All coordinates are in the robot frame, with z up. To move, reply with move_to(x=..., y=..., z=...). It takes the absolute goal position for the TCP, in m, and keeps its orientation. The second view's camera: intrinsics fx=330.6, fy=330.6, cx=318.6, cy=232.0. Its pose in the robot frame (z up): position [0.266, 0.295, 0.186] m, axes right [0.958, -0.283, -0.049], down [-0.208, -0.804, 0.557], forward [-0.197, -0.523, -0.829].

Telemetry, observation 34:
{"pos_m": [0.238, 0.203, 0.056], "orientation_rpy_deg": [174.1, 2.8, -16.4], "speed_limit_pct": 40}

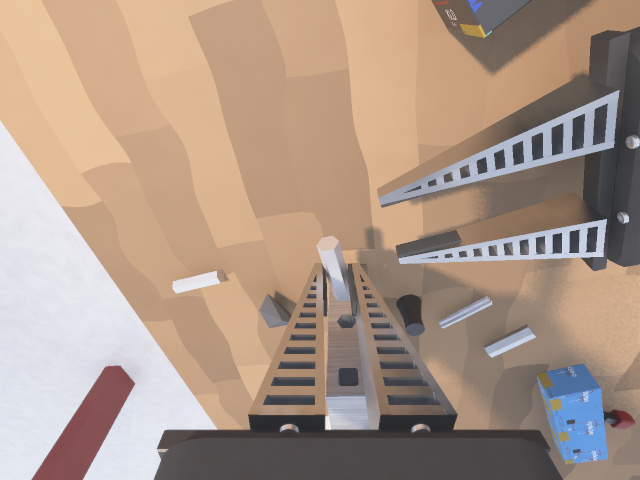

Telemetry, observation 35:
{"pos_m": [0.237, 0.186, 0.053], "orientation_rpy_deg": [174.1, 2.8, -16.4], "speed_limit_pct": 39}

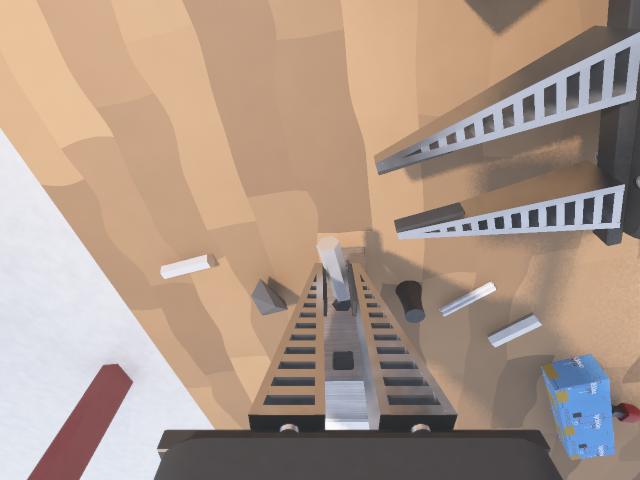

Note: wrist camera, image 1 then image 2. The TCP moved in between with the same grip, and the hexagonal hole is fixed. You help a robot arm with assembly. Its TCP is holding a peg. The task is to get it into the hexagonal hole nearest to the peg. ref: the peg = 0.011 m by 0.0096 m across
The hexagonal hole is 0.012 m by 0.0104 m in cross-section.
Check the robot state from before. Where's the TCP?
[0.237, 0.186, 0.053]

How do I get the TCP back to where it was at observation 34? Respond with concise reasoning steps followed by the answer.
Now at [0.237, 0.186, 0.053]
Move by [0.001, 0.017, 0.003]
x: 0.237 + 0.001 = 0.238
y: 0.186 + 0.017 = 0.203
z: 0.053 + 0.003 = 0.056
Answer: move_to(x=0.238, y=0.203, z=0.056)

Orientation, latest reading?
[174.1, 2.8, -16.4]

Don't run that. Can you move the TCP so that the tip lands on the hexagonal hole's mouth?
move_to(x=0.235, y=0.179, z=0.054)
